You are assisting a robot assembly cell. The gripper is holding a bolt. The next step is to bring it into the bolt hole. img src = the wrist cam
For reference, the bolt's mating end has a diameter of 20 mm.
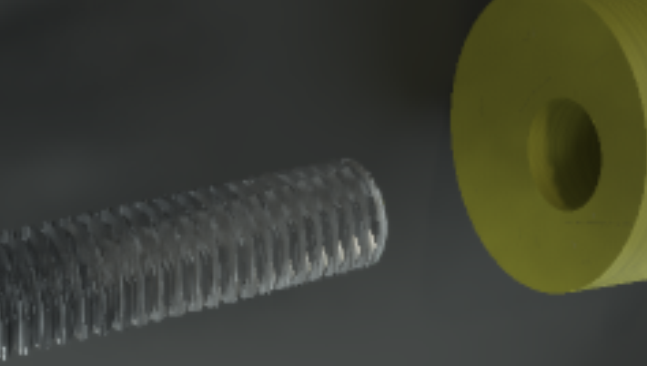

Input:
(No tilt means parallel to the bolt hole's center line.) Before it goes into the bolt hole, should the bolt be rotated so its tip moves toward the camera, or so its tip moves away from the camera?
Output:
It should be rotated so its tip moves toward the camera.
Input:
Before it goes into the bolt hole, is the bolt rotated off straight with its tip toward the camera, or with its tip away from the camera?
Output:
It's rotated with its tip away from the camera.
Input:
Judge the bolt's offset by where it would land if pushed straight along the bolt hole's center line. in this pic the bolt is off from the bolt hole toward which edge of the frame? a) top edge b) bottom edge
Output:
b
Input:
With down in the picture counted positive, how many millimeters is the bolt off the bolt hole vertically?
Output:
7.3 mm
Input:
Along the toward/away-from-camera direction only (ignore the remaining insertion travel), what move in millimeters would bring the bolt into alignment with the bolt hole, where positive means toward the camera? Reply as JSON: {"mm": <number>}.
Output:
{"mm": 7.5}
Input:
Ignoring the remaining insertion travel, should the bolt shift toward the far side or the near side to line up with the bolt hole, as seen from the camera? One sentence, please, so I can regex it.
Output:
It should shift toward the near side.
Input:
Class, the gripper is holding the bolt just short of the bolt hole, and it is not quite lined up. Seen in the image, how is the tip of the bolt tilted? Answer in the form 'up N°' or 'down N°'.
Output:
up 6°
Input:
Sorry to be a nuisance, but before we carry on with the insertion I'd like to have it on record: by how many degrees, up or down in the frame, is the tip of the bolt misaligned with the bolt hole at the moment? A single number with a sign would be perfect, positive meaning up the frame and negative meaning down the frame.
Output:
+6°
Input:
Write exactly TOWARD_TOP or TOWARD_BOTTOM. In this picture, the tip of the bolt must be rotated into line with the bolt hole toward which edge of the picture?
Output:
TOWARD_BOTTOM
